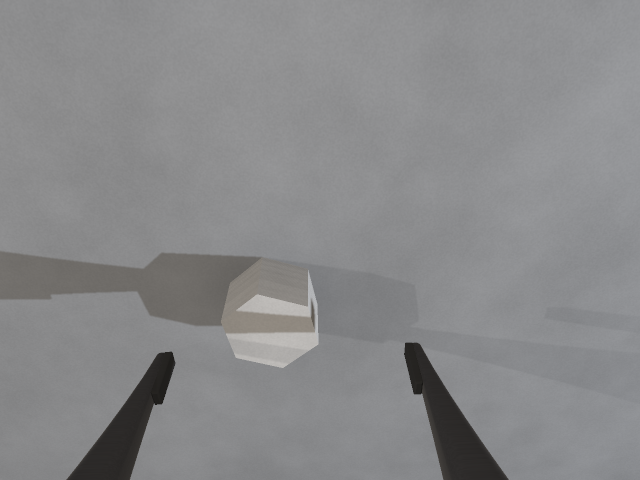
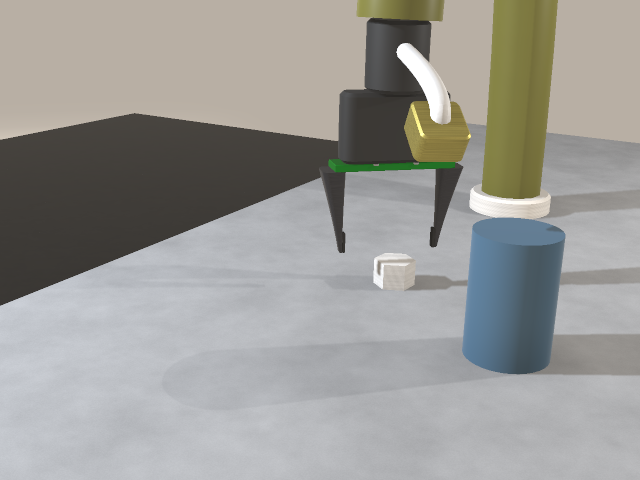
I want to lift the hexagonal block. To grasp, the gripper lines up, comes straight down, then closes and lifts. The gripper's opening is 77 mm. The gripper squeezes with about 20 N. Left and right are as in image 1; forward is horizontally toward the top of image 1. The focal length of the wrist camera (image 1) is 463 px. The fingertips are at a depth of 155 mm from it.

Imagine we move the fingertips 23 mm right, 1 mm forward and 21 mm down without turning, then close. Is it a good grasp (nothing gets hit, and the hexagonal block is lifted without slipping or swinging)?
No.
